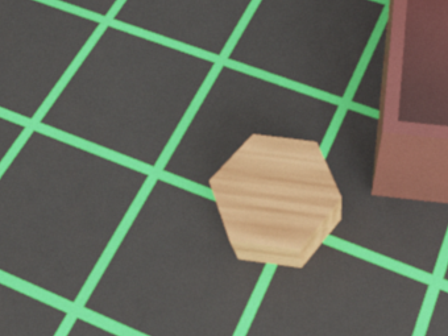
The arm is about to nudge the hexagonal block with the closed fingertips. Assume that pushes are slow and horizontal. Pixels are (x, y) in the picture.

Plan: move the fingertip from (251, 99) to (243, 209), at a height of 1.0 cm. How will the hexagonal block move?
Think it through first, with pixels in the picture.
In the picture, it goes mostly down.
The center of mass is at (277, 201).
The push's line passes left of the center of mass.
Pushing down, left of the center of mass, turns it counterclockwise.
Answer: It slides, and turns counterclockwise by about 35° (seen from above).
